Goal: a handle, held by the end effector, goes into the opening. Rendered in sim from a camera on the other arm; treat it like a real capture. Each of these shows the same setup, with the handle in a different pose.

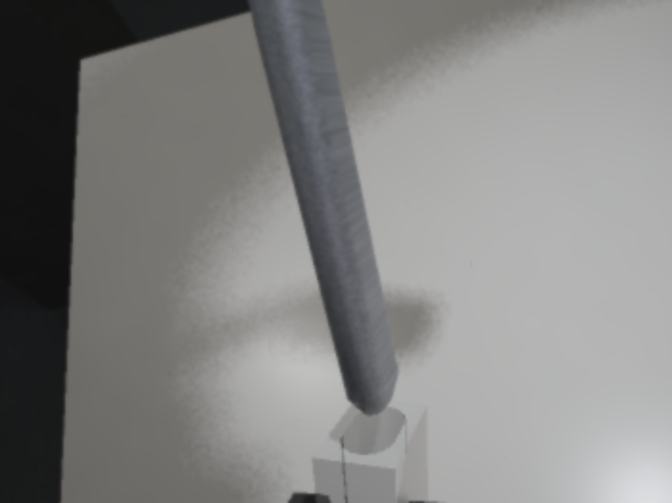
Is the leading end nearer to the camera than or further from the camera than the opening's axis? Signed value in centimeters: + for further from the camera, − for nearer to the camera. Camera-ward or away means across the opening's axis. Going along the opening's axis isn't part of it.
-0.28
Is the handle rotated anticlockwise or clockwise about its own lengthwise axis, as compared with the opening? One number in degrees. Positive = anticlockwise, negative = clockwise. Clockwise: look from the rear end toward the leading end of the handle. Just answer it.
0

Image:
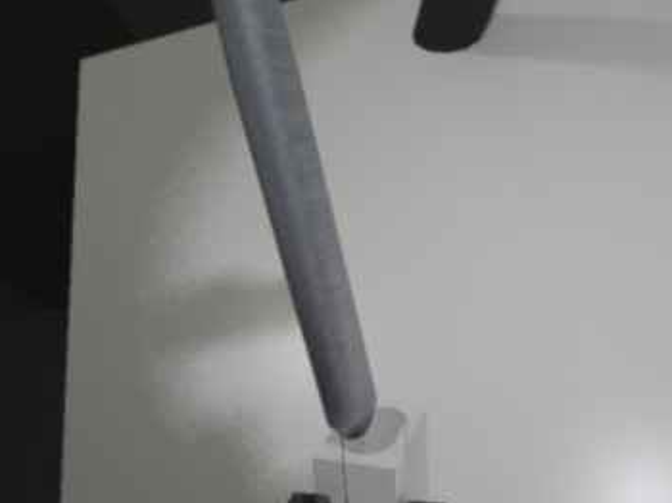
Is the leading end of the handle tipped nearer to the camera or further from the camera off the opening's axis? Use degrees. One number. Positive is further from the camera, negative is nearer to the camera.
-4
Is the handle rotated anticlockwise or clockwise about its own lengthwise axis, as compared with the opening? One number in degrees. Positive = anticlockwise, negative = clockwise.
2

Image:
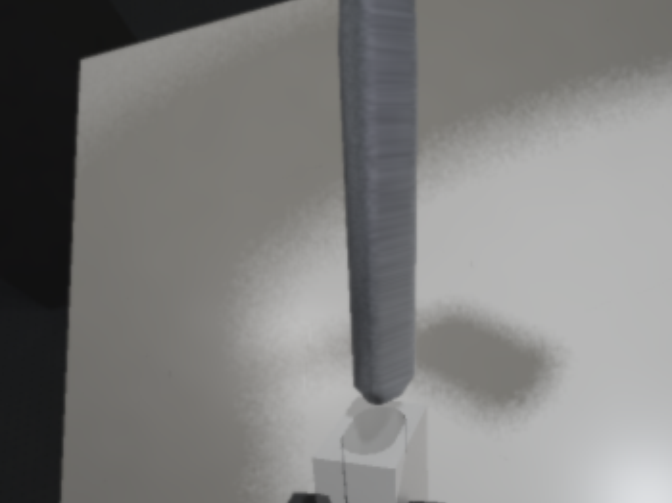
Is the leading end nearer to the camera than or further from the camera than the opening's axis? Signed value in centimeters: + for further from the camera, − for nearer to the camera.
0.55
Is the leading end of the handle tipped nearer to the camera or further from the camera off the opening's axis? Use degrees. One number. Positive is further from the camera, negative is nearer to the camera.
2
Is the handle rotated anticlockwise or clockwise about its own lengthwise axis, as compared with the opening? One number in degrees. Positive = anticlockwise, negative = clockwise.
-34

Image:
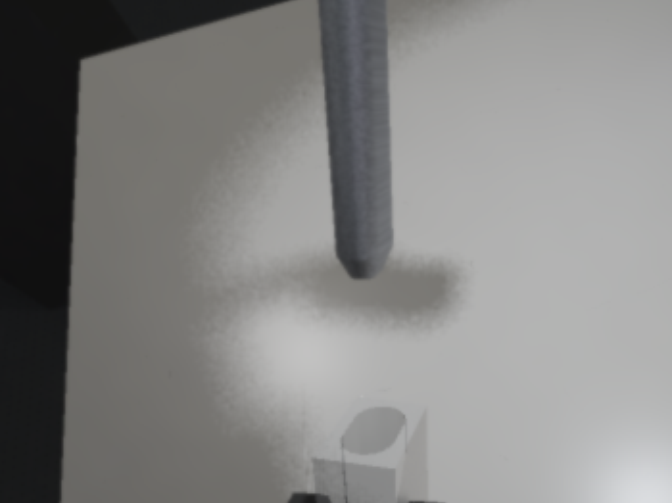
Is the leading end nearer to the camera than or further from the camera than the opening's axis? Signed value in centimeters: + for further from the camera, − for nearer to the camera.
0.00
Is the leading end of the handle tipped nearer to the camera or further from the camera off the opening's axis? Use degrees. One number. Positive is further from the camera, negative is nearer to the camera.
0
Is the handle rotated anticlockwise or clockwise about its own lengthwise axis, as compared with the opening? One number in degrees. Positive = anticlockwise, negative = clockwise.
0
